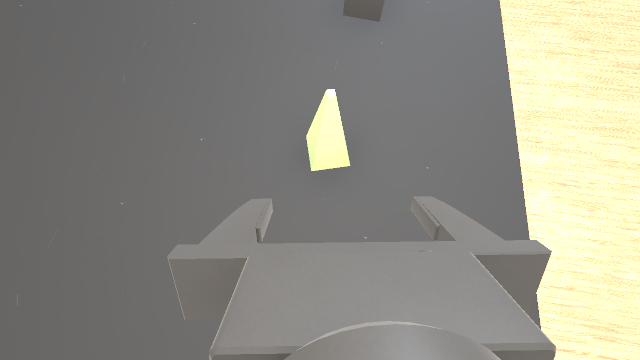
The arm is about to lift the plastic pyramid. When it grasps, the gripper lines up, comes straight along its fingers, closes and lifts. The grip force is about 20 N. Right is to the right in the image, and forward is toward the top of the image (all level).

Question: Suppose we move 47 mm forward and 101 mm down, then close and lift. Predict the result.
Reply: The fingers miss it, and close on air.

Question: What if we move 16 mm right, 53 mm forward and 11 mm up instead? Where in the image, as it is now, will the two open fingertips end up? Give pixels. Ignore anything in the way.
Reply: (308, 93) and (439, 91)

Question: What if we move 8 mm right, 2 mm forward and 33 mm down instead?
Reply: (295, 213) and (404, 212)
